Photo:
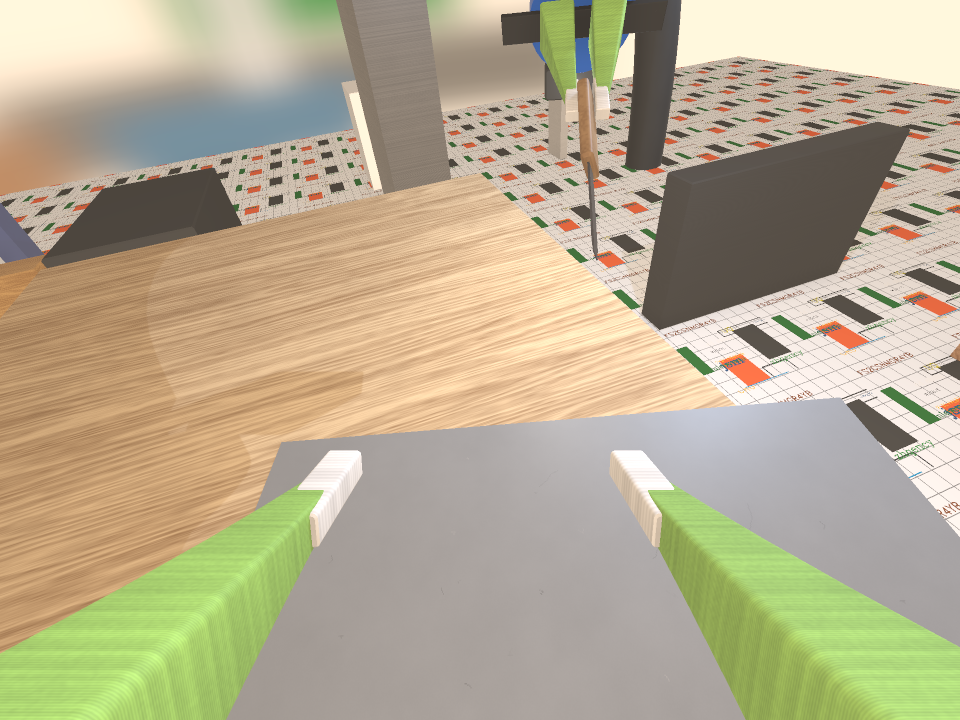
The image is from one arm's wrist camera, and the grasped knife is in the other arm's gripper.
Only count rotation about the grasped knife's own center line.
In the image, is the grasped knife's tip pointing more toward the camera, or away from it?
Toward
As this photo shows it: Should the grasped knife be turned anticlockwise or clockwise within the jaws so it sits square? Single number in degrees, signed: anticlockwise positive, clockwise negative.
-18
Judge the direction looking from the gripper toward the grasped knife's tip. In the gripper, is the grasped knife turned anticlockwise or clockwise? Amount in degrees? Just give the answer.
18° clockwise
